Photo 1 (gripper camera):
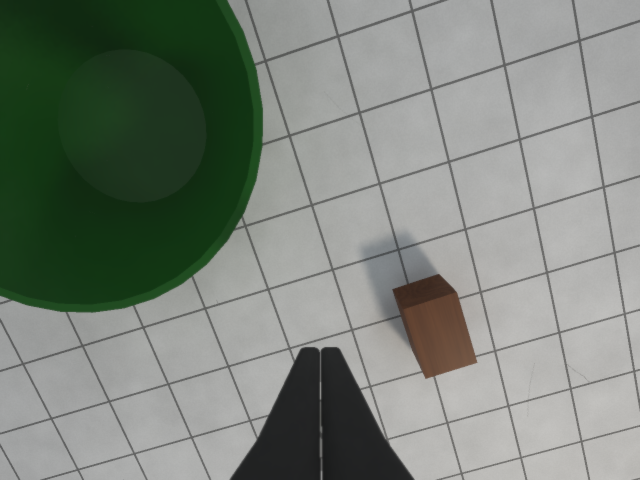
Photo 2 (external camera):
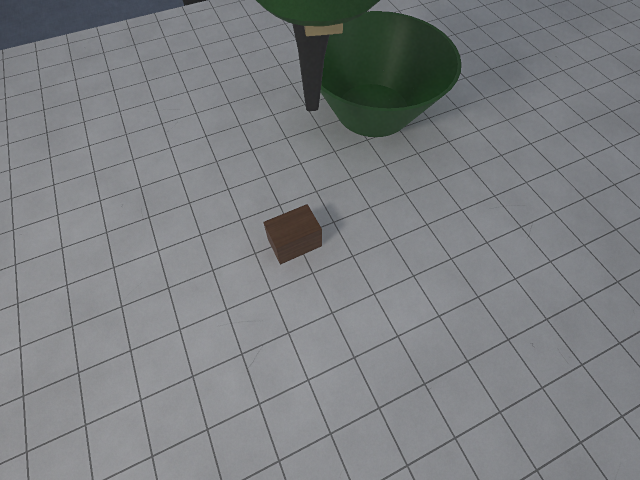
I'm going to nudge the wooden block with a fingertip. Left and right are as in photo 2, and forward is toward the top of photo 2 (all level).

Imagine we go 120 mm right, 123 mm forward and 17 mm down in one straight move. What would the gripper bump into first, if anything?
Nothing
